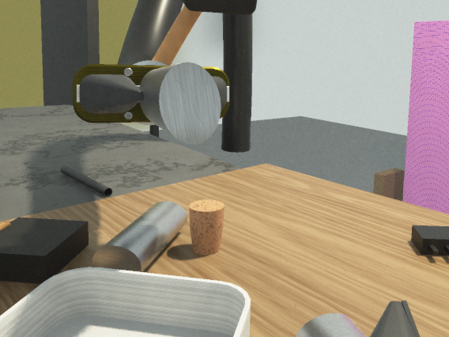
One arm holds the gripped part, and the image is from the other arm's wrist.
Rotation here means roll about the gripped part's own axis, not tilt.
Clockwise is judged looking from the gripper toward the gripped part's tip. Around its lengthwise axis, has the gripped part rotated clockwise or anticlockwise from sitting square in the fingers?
clockwise
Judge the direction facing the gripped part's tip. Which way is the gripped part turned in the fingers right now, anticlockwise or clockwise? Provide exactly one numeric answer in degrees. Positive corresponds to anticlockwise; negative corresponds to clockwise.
9.5
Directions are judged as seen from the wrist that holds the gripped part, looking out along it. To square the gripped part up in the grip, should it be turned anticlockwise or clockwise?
anticlockwise
